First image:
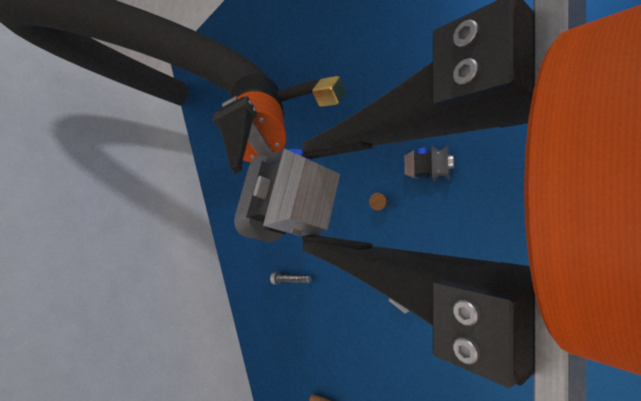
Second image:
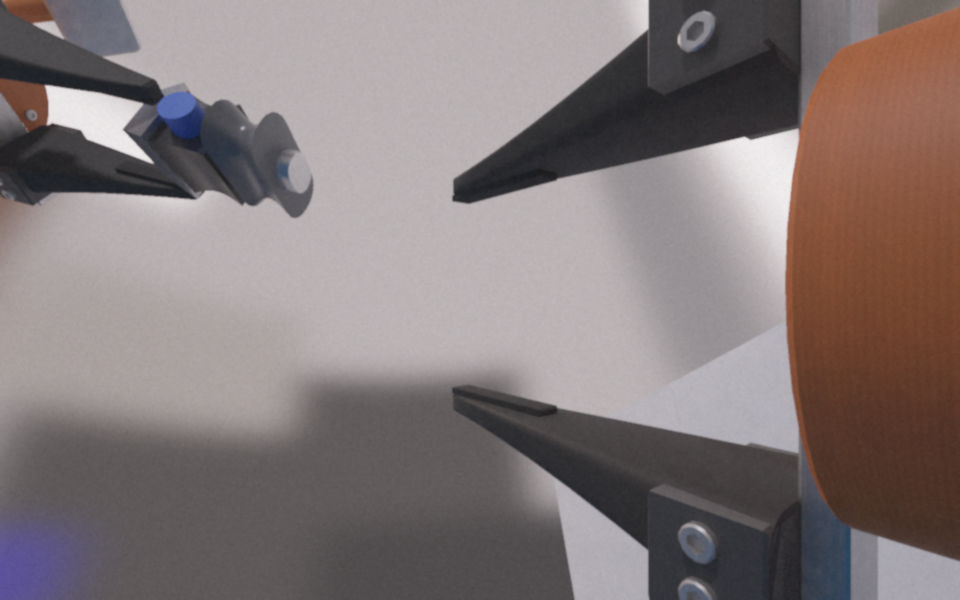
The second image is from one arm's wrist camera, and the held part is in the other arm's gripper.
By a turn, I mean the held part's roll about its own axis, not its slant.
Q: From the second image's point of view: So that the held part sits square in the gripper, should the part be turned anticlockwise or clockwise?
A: clockwise
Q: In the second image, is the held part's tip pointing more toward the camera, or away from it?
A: toward
